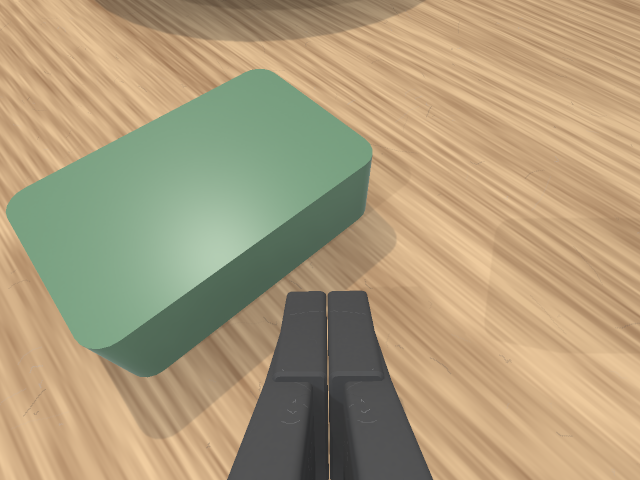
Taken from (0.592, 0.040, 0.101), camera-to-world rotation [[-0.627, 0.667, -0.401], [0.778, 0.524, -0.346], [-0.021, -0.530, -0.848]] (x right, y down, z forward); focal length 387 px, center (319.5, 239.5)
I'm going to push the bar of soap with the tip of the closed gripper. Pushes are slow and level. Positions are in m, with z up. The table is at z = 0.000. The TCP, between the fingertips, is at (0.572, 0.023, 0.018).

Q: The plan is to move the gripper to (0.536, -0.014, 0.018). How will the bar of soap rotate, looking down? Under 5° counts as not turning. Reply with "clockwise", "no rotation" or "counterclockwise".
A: counterclockwise

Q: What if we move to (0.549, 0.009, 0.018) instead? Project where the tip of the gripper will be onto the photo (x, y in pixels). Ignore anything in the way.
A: (337, 234)
